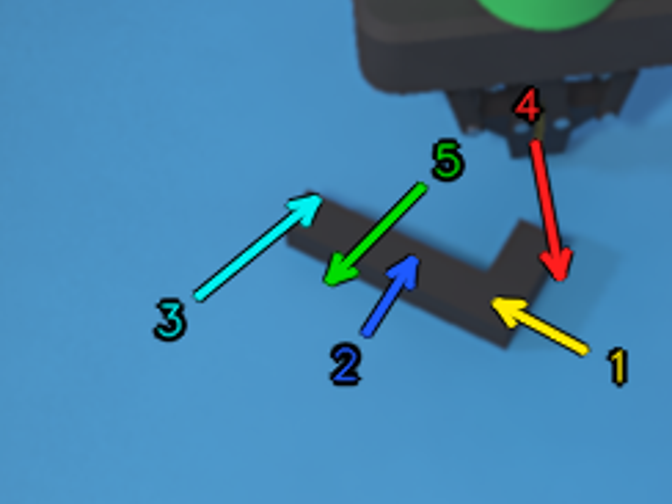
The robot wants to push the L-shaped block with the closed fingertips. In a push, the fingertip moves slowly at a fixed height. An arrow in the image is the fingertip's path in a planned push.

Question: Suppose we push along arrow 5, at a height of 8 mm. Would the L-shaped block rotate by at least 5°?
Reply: Yes
